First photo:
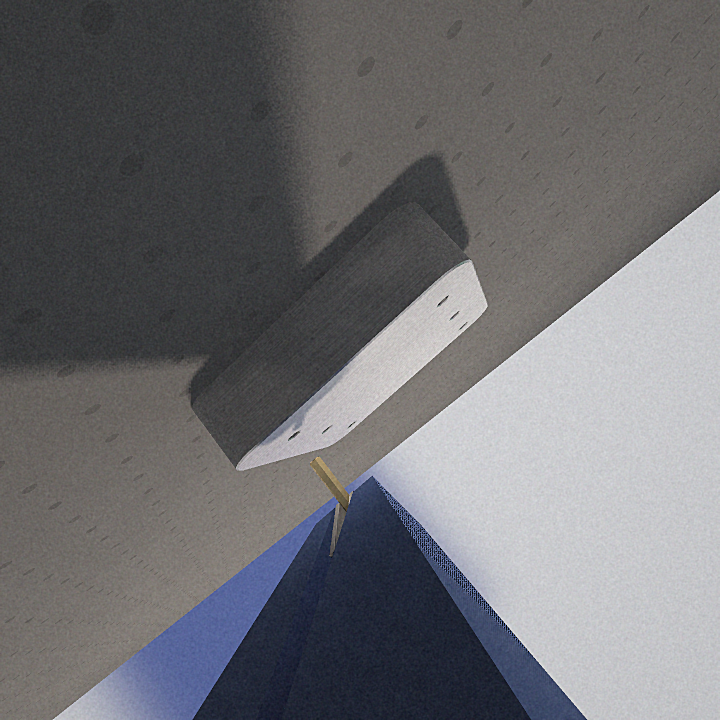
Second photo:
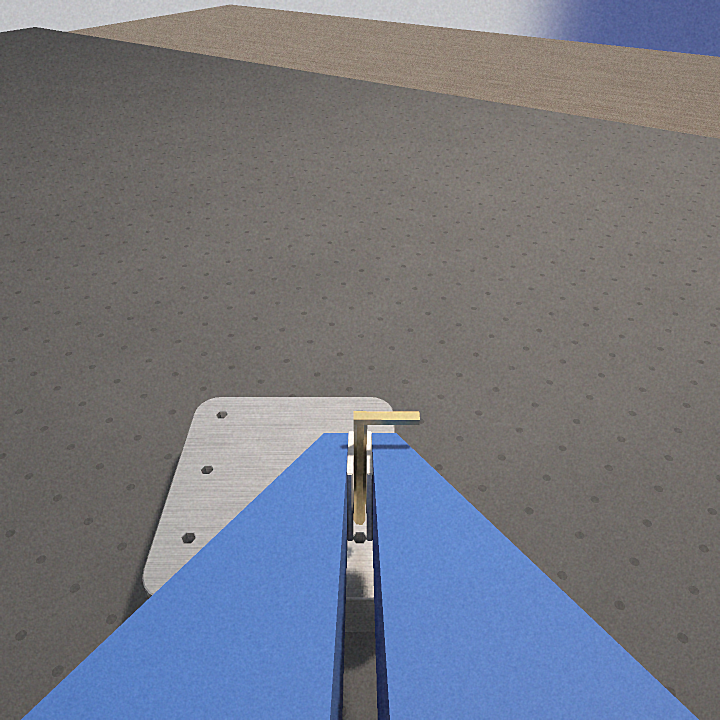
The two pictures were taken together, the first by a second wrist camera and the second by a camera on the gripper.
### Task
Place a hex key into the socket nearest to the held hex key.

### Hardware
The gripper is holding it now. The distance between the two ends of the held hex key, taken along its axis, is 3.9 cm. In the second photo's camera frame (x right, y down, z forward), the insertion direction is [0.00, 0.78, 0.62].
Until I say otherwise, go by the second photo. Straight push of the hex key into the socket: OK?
Yes. It's lined up and straight, so slide it straight in.
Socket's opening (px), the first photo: [294, 435]
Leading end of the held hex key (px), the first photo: [314, 460]
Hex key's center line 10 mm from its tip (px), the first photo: [340, 494]
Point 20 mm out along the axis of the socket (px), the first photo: [347, 503]
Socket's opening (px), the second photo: [359, 537]
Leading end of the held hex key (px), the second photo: [359, 520]
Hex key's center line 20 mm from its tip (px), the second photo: [359, 470]
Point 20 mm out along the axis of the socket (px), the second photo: [359, 490]
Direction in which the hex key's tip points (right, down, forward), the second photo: [-0.01, 0.79, 0.62]
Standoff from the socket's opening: 0.0075 m
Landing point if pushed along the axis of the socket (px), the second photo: [359, 537]
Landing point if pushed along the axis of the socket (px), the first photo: [294, 435]
